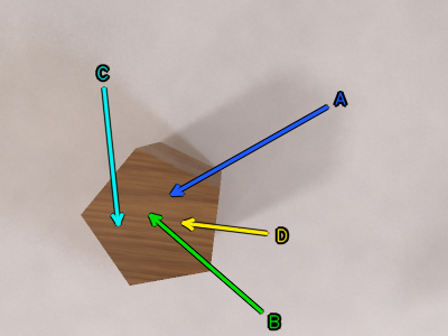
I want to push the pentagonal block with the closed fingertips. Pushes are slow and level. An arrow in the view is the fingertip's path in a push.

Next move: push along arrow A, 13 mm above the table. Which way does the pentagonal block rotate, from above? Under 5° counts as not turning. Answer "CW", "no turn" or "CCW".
no turn
